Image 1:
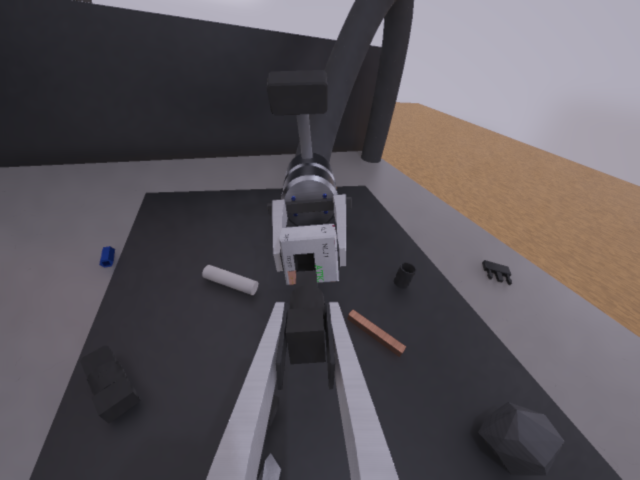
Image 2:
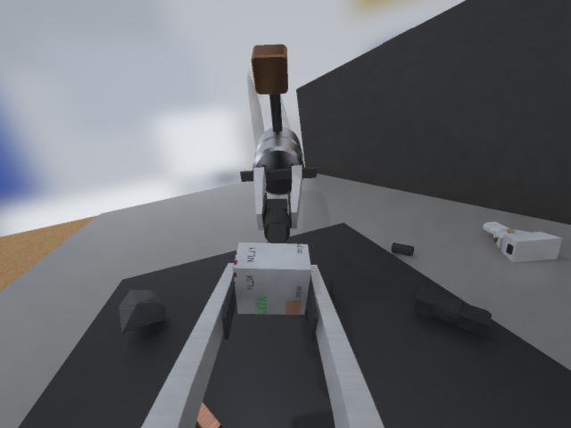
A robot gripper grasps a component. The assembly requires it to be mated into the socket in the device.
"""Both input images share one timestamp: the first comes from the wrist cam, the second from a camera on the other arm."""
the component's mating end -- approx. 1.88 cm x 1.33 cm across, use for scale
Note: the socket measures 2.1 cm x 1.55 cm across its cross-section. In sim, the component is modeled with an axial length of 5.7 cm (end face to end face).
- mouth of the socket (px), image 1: (305, 265)
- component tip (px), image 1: (307, 280)
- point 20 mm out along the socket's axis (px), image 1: (304, 281)
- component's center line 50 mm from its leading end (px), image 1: (306, 337)
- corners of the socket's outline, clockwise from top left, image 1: (293, 254), (314, 252), (316, 276), (296, 278)
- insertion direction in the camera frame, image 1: [-0.03, -0.44, 0.90]
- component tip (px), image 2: (276, 250)
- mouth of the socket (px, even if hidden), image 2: (279, 268)
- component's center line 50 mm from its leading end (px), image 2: (277, 212)
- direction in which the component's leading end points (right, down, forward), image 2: [0.02, 0.55, -0.83]
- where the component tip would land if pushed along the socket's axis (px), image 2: (276, 269)
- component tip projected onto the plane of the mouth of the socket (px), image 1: (307, 266)
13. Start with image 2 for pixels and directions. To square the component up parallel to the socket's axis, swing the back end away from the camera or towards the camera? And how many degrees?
0°
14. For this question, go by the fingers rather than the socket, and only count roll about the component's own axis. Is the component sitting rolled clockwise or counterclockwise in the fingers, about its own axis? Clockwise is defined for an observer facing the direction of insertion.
counterclockwise
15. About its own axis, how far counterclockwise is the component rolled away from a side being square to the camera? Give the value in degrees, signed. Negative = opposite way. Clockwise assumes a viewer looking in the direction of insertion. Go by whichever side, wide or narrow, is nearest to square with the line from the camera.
-1
